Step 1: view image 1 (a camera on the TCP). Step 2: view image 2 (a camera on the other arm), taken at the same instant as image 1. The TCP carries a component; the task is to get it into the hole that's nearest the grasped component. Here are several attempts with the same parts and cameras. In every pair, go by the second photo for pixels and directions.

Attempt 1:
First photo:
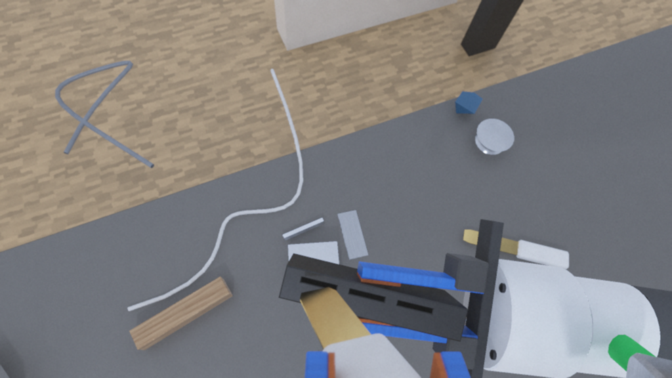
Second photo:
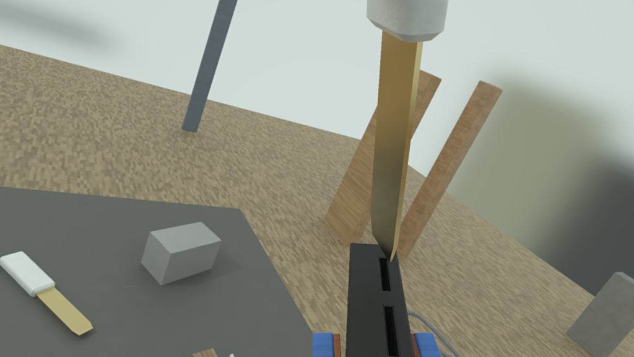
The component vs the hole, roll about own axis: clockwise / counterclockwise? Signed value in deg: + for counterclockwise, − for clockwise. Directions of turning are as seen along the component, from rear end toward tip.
+22

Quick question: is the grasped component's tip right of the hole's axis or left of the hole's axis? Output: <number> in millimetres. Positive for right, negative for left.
-2

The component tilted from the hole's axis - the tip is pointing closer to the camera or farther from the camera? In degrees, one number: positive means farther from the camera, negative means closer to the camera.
+13

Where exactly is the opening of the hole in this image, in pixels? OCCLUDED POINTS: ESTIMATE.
(384, 272)

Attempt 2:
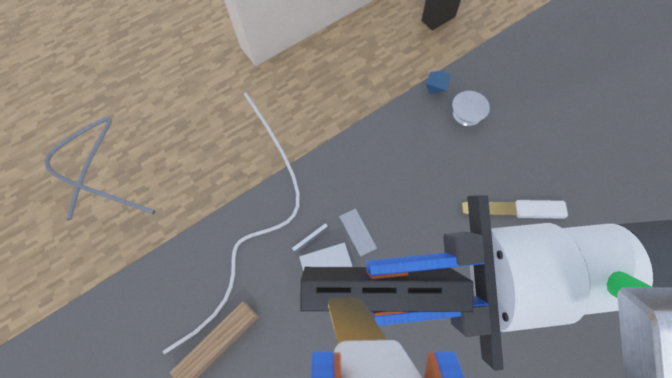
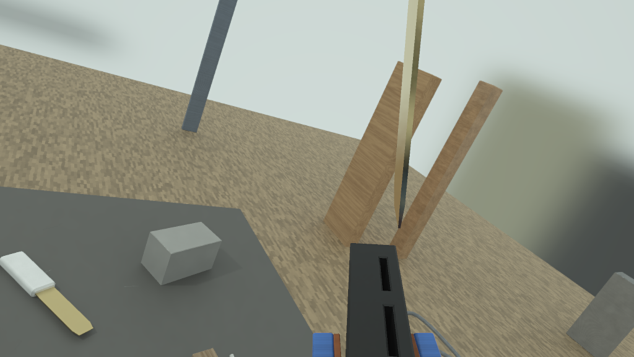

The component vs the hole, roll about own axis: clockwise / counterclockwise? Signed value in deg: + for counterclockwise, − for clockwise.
0

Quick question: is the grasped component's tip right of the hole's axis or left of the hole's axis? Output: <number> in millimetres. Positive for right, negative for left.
+2

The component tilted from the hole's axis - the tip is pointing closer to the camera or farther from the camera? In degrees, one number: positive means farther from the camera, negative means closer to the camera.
+4

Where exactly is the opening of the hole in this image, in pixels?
(384, 272)

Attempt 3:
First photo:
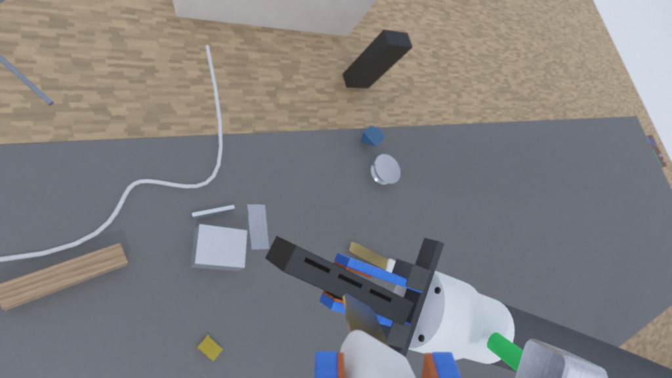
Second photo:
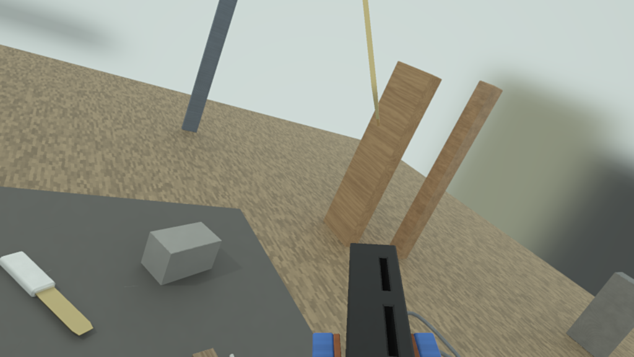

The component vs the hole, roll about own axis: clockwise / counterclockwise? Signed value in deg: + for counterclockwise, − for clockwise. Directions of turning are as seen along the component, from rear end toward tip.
-3

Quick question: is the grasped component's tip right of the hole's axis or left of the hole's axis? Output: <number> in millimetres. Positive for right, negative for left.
-5

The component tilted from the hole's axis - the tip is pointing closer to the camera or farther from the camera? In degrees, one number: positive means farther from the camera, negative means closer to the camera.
-21

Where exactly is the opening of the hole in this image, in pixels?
(384, 272)

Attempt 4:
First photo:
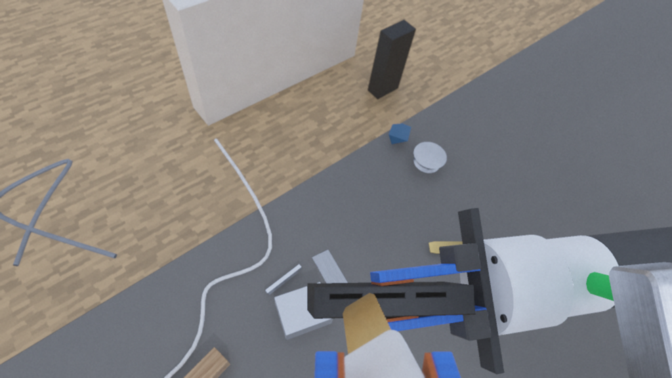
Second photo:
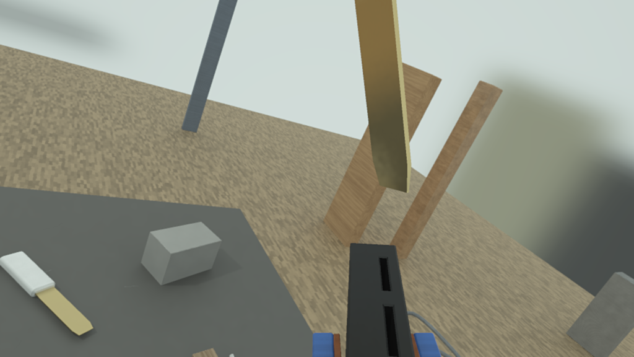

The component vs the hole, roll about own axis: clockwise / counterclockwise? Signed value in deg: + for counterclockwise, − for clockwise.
+32

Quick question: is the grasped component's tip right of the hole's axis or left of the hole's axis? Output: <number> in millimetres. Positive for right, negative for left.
0

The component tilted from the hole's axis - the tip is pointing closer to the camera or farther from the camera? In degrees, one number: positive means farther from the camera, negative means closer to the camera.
-7

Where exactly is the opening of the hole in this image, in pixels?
(384, 272)

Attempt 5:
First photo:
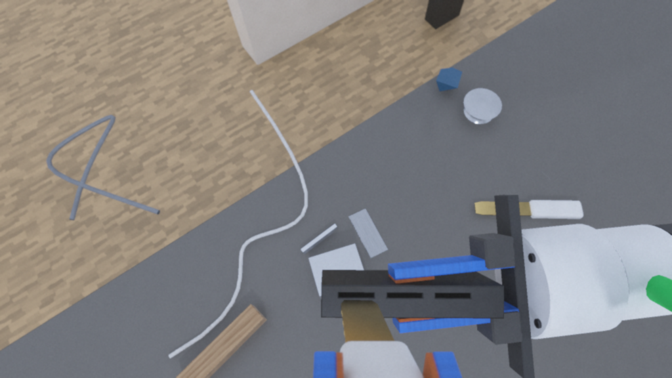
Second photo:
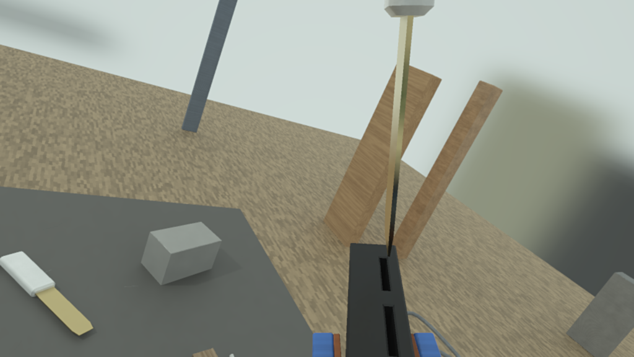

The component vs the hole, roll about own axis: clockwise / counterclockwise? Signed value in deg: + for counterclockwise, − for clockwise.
0

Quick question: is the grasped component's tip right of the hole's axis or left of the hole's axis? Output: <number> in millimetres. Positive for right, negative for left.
0

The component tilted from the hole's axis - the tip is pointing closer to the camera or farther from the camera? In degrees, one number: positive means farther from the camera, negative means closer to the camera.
0

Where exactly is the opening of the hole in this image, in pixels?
(384, 272)

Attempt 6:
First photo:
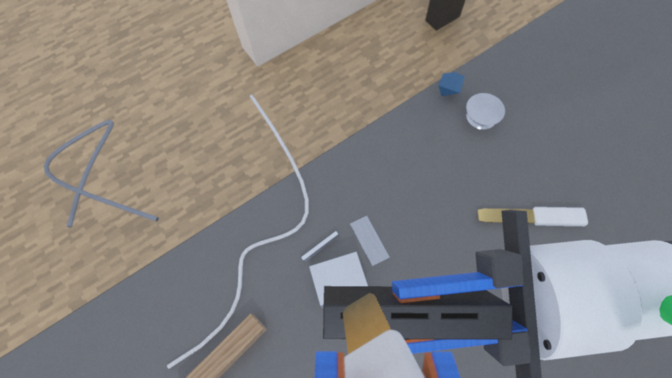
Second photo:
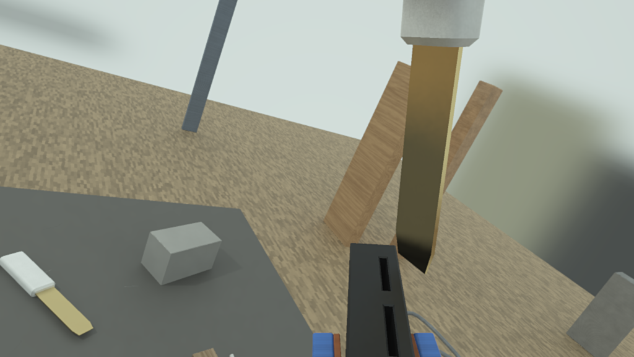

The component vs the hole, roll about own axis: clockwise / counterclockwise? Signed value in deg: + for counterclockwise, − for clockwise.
+32

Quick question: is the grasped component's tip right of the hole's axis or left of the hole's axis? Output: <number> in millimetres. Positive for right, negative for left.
+8

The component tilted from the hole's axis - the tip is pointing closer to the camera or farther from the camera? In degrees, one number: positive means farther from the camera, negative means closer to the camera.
0

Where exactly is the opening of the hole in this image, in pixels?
(384, 272)
